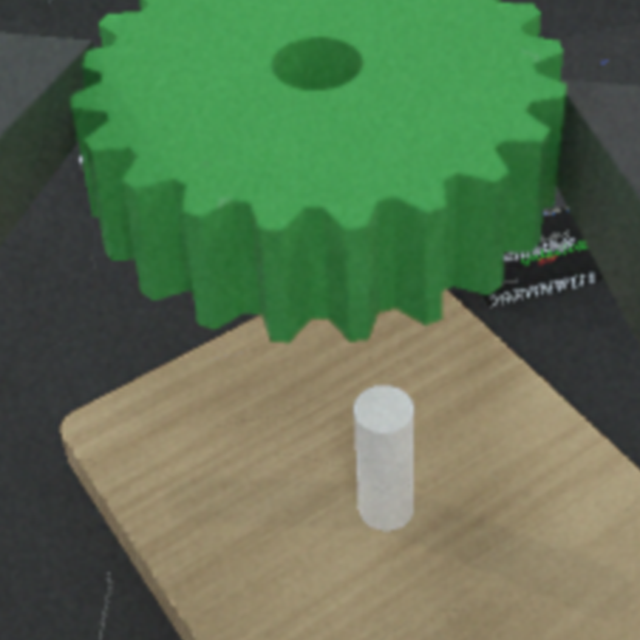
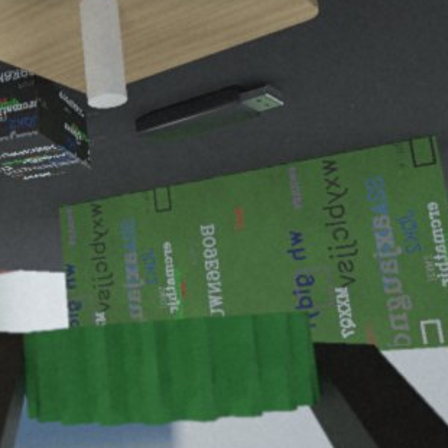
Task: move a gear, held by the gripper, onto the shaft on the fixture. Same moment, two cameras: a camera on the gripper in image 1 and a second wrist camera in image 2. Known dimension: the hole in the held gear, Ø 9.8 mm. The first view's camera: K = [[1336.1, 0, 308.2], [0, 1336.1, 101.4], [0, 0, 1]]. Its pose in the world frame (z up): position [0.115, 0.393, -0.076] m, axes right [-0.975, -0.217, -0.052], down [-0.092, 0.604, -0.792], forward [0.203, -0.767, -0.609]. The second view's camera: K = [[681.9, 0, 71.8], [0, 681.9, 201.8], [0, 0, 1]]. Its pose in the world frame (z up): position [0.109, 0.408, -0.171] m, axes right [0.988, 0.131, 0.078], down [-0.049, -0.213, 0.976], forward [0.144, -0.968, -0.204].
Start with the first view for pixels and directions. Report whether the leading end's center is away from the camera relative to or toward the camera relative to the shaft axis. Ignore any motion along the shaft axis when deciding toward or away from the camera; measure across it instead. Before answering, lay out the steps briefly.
The first view: leading end at (322, 171), shaft at (383, 409)
The second view: leading end at (162, 322), shaft at (107, 100)
Let g be the gap along the axis, d the offset away from the first view's camera, and s the offset to the right in the first view
s ≈ -6.3 mm
In the first view it looks 26.2 mm out along the axis: 0.64 g + 0.77 d + 0.02 s = 26.2
In the second view it looks 41.8 mm out along the axis: 0.94 g + 0.34 d = 41.8
Solving: g = 45.9 mm, d = -4.0 mm
Final answer: Toward
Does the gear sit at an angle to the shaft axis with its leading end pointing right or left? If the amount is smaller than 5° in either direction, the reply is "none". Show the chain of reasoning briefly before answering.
Leading end at (322, 171)
10 mm back along its center line: (318, 101)
If it were straight, that would be at (318, 101)
The difference has a component of 0.9 px right
At about 9.22 px/mm, that's 0.9 / 9.22 = 0.1 mm
Its tail end leans asin(0.1 / 10) = 1° that way, so its leading end points left
Final answer: none
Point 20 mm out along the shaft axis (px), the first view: (380, 306)
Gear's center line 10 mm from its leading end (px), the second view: (167, 377)
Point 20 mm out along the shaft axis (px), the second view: (116, 195)
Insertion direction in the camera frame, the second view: [-0.08, -0.98, 0.20]
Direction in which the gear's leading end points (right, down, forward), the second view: [-0.07, -0.98, 0.20]
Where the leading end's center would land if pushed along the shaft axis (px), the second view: (138, 91)
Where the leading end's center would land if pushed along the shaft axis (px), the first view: (337, 431)
